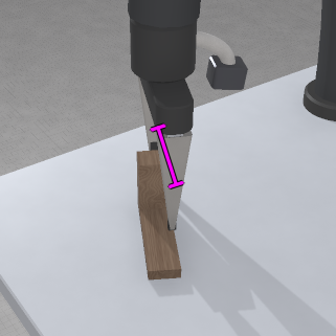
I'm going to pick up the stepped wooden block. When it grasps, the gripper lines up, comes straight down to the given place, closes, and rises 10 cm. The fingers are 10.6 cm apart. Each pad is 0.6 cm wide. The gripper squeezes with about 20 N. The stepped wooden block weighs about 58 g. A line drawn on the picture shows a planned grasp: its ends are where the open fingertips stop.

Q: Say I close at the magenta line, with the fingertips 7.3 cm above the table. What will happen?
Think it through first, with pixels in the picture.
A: Open fingertips: [158, 127] and [176, 184]
Way in: clear.
Between the pads: nothing. They close 0.3 cm short of it.
Answer: The fingers miss it, and close on air.
